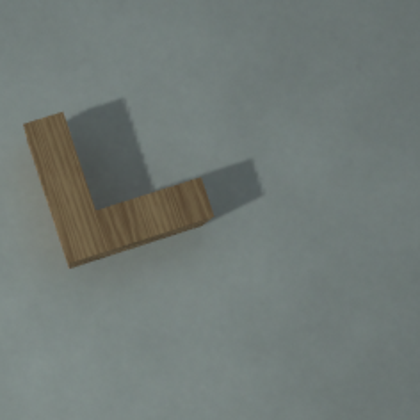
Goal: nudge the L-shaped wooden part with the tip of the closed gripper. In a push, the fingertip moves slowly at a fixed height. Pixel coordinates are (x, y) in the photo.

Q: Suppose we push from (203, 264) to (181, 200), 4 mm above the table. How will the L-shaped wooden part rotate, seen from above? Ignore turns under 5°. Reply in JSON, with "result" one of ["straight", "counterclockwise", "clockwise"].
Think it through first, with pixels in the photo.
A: In the photo, it goes mostly up.
The center of mass is at (102, 204).
The push's line passes right of the center of mass.
Pushing up, right of the center of mass, turns it counterclockwise.
Answer: {"result": "counterclockwise"}
